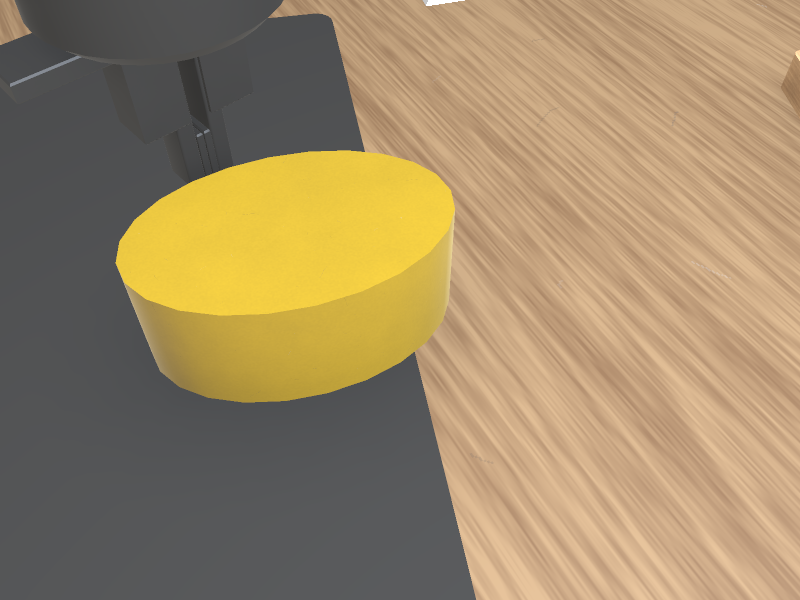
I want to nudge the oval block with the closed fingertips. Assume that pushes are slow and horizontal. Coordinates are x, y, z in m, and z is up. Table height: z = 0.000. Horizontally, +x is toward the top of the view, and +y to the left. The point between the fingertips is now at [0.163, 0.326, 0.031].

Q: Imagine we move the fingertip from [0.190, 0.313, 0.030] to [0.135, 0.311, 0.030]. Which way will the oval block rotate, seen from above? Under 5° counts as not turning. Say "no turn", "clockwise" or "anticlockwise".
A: anticlockwise
